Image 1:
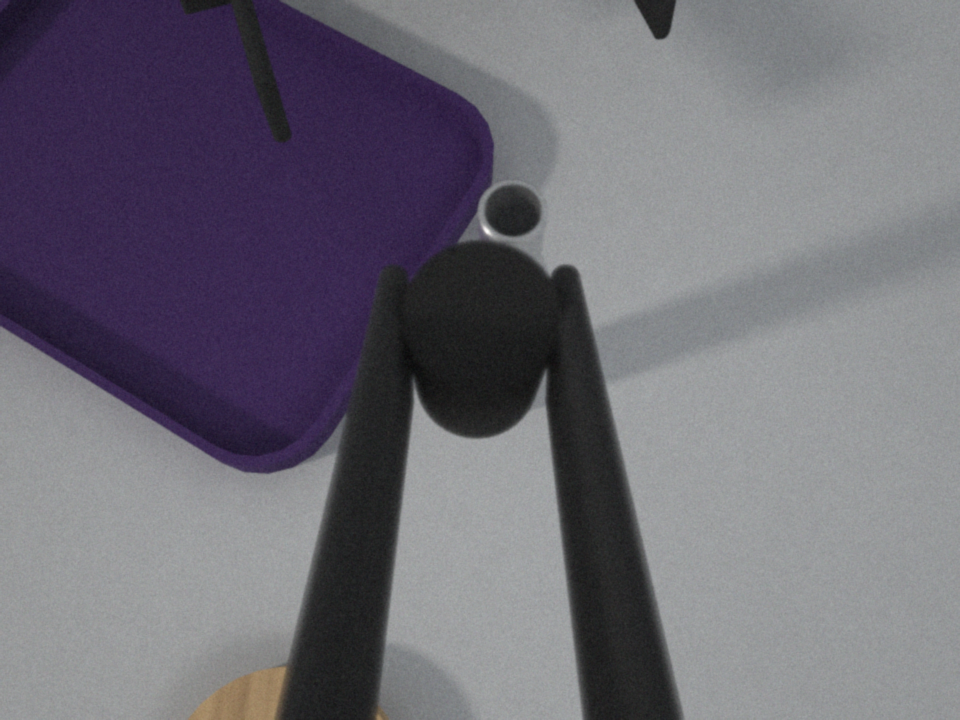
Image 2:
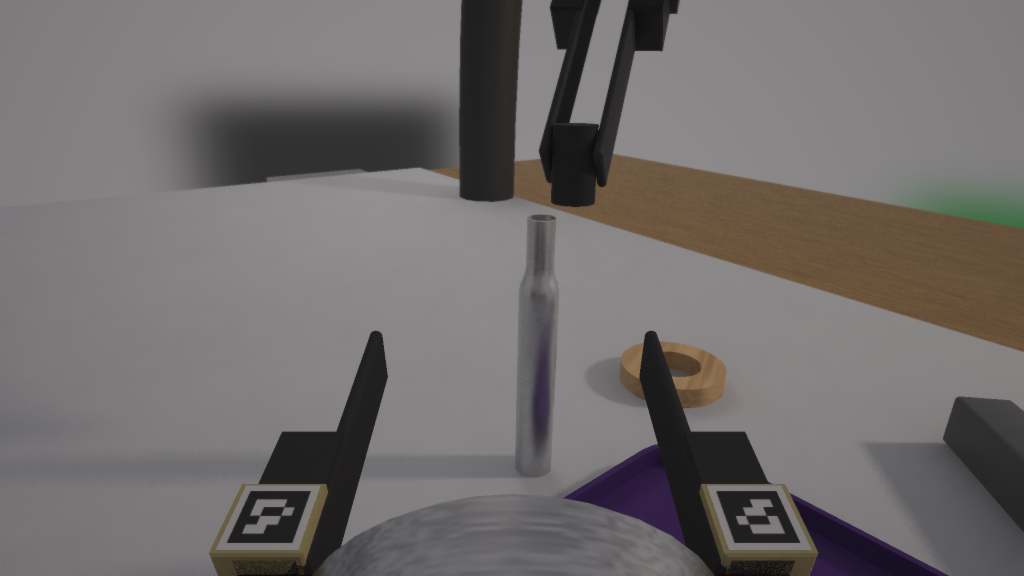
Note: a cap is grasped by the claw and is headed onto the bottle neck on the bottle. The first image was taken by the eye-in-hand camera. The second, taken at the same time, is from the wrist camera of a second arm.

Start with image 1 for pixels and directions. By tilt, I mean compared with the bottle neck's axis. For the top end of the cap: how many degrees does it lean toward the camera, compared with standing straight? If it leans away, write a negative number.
+2°
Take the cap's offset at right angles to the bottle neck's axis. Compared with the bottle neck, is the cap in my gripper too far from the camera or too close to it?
It's too close to the camera.
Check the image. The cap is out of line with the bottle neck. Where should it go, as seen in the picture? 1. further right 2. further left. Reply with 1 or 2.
1
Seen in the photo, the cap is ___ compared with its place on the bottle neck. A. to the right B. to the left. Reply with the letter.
B
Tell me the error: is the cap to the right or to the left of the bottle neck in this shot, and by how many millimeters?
To the left, 4.0 millimeters
